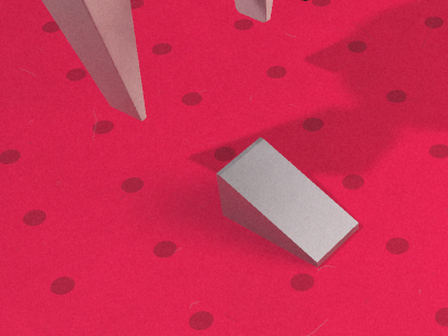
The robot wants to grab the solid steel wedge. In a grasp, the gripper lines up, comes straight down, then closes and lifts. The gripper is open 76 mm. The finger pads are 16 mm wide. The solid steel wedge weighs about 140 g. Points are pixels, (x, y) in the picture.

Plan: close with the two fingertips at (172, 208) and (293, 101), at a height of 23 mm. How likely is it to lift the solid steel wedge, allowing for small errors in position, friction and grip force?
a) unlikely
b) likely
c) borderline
c
